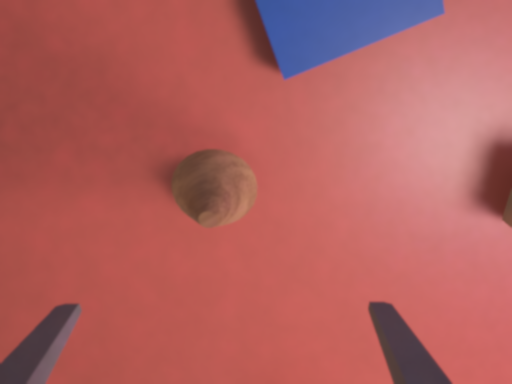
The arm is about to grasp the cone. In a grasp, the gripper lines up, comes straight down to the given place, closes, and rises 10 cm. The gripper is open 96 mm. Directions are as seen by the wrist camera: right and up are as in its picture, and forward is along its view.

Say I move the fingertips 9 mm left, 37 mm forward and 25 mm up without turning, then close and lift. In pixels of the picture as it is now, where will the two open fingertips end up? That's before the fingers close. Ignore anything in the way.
[102, 222] and [320, 221]

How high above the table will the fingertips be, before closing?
19 mm

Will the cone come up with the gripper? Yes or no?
No
